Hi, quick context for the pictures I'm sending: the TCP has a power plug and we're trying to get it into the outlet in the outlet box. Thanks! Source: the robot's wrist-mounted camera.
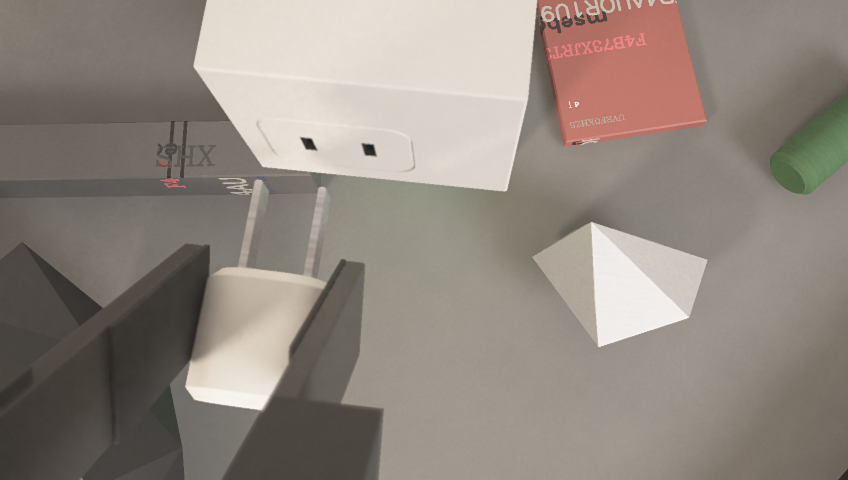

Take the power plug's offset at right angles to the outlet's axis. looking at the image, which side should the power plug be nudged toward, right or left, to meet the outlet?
right
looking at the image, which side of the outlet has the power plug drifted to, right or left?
left
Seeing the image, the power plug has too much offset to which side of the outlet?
The left
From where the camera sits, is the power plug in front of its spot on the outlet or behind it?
in front
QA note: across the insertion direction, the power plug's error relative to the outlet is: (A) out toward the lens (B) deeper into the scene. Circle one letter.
A
